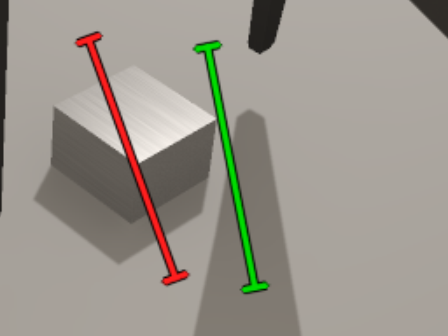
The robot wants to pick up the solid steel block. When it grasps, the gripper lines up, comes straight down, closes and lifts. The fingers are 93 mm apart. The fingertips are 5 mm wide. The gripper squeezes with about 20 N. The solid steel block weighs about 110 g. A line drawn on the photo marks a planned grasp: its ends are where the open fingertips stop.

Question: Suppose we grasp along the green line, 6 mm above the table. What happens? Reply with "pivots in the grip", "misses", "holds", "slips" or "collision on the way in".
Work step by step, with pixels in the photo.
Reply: Open fingertips: (207, 46) and (254, 287)
Way in: clear.
Between the pads: nothing. They close 2 mm to the side of it.
Answer: misses
